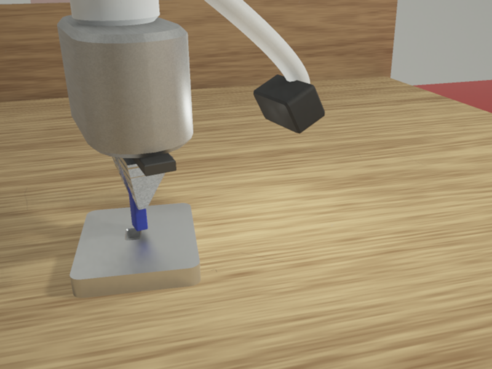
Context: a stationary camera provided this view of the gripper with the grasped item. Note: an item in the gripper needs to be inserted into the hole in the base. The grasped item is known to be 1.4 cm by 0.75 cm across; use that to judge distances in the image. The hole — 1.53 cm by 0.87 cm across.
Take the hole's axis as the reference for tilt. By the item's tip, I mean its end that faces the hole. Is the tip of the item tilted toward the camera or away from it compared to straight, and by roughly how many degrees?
Toward the camera, 6°

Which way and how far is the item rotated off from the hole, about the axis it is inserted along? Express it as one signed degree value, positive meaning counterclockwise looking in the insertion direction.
+16°

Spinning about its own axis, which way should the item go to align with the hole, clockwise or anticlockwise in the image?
It should go clockwise.

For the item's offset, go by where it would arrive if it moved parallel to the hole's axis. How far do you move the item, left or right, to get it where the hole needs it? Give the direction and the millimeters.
4.7 mm left
